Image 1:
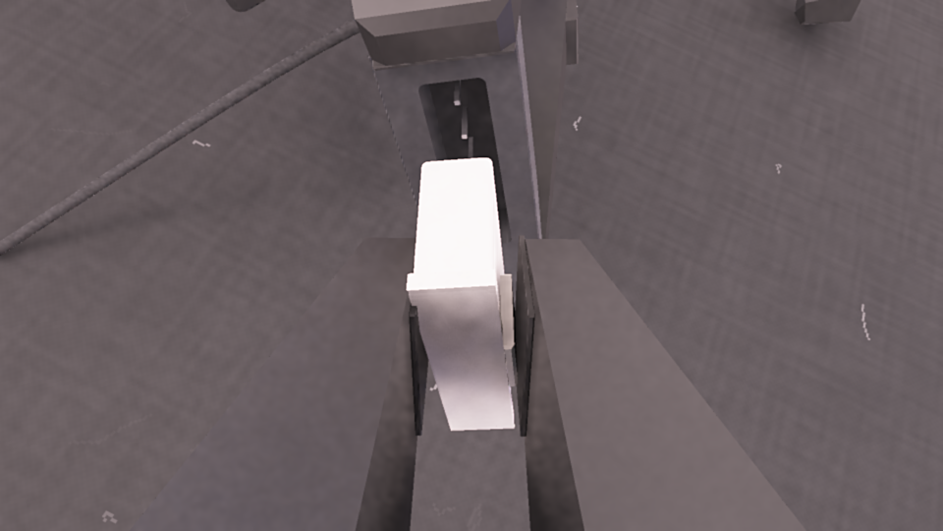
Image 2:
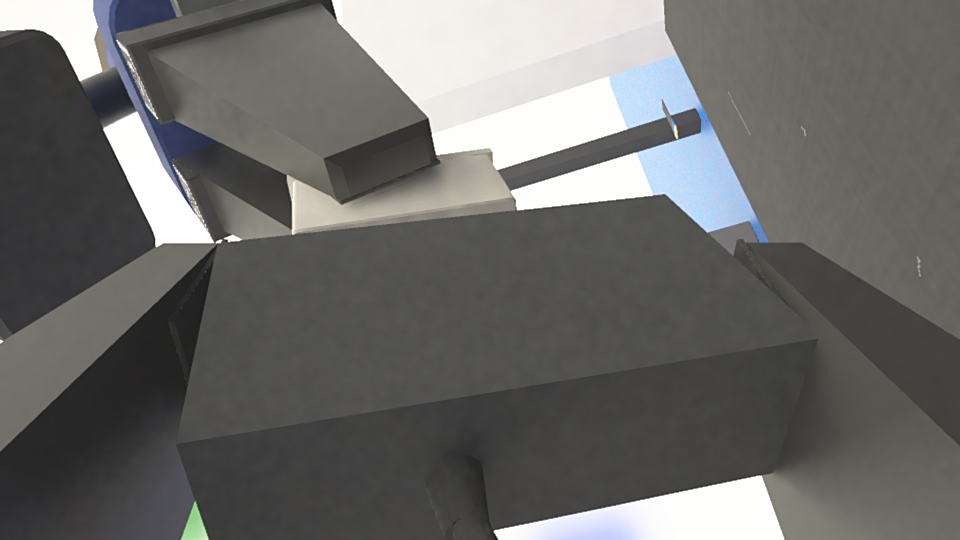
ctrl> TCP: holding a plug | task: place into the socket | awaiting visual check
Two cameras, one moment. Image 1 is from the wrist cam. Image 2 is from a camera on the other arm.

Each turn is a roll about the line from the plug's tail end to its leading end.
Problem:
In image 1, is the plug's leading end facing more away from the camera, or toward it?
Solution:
away
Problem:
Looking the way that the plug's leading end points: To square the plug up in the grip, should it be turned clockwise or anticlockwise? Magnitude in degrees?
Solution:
6° clockwise
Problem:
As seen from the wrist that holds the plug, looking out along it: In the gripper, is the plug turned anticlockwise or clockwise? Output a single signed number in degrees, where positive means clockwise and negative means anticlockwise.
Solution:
-6
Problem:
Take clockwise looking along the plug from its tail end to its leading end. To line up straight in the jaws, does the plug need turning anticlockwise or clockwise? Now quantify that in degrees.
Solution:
6° clockwise
